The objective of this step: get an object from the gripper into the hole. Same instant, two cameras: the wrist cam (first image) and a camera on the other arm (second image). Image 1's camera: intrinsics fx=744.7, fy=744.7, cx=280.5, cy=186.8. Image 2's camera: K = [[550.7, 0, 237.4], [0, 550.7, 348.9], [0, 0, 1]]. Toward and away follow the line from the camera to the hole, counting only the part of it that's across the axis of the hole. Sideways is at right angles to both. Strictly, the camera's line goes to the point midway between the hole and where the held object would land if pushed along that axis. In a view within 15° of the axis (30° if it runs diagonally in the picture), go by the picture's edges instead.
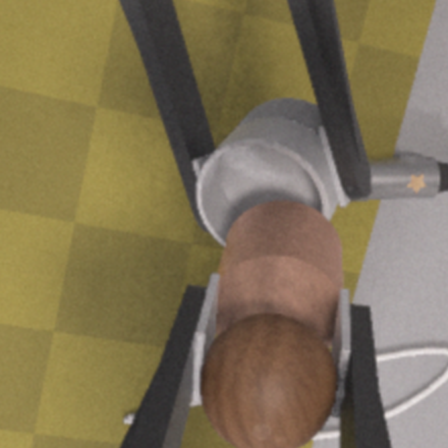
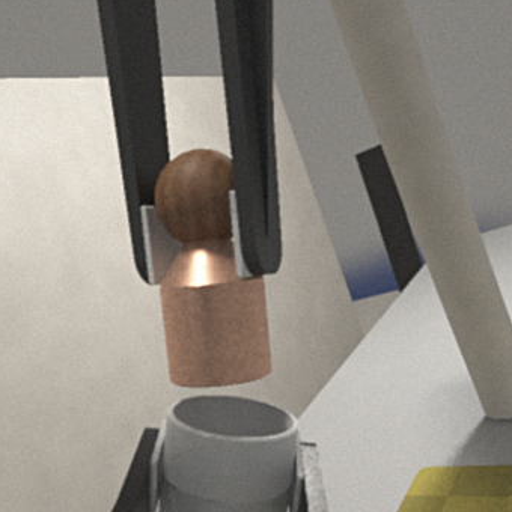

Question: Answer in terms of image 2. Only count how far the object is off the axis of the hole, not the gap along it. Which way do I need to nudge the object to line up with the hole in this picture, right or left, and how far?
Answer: Right, 4 mm

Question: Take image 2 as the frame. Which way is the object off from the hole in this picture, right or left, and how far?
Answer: Left, 4 mm

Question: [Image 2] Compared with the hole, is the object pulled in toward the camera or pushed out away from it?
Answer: Pushed out

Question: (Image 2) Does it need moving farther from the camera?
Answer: No.

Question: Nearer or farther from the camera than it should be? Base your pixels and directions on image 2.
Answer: farther

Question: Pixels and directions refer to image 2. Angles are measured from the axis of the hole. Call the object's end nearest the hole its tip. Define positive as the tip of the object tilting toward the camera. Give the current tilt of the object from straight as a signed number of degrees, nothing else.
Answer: 4

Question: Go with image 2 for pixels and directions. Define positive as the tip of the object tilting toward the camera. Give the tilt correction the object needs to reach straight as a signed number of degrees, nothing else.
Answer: -4

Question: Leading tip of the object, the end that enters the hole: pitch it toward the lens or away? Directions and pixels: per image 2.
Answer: Away

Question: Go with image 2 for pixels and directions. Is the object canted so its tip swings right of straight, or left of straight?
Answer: Right

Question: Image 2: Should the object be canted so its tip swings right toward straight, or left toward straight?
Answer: Left

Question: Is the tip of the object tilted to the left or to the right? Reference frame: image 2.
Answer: The tip is tilted to the right.
